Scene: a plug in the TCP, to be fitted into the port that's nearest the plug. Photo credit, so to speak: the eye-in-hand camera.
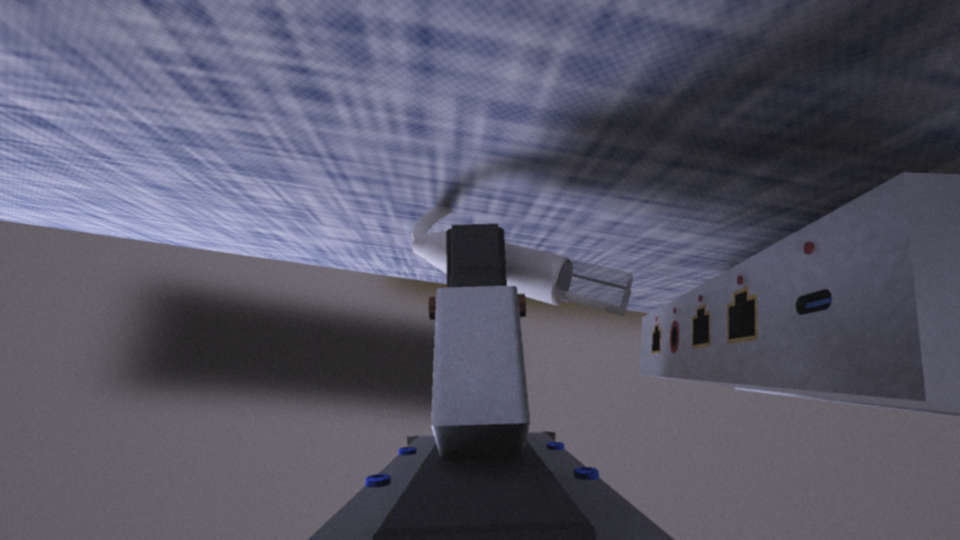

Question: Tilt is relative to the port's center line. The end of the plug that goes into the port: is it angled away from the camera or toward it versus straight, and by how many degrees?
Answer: Toward the camera, 16°

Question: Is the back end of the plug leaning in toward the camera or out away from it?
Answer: away

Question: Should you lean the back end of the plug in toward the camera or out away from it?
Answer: toward

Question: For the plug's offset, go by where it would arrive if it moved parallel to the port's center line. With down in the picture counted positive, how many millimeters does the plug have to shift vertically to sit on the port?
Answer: 2.3 mm

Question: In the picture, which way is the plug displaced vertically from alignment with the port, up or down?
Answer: Up

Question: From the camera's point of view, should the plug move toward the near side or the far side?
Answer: Toward the near side.

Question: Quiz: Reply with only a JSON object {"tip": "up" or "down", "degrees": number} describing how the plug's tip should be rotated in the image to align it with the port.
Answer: {"tip": "up", "degrees": 10}

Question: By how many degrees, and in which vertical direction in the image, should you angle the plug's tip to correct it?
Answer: 10° up
